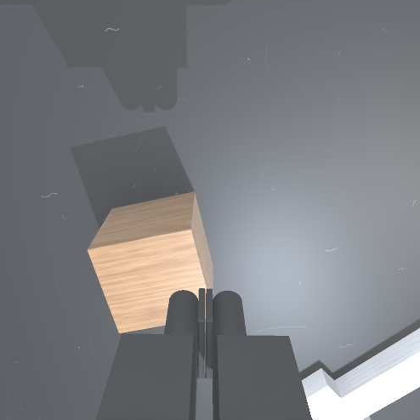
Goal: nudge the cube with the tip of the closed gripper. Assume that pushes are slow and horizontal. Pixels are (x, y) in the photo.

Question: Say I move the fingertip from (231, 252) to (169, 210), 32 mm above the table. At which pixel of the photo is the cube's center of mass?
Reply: (158, 258)

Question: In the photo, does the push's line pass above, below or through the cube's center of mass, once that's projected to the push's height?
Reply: Above it

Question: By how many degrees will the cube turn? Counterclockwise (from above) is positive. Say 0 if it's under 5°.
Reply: 33
